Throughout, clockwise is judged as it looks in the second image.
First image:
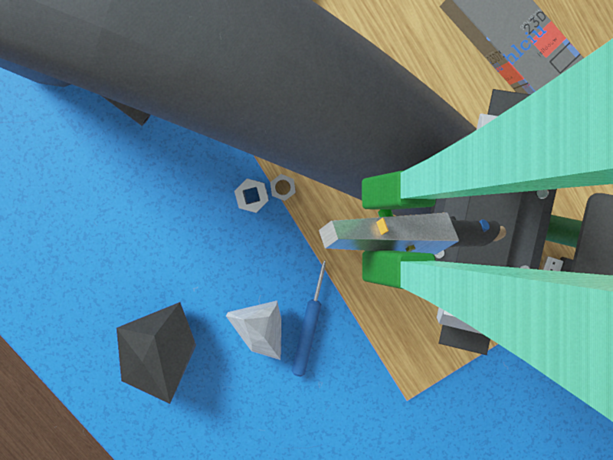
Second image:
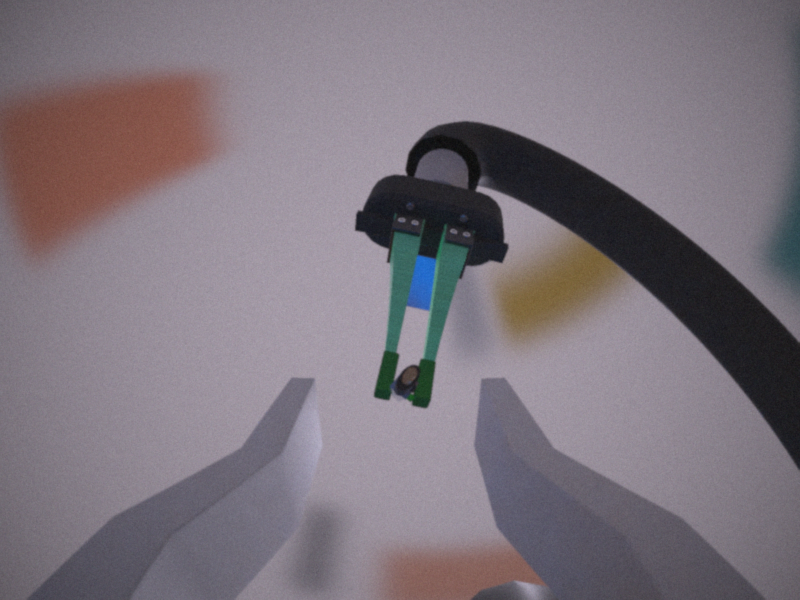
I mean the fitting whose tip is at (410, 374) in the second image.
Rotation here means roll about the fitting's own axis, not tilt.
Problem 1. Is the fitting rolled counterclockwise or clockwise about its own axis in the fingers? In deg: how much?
27° clockwise
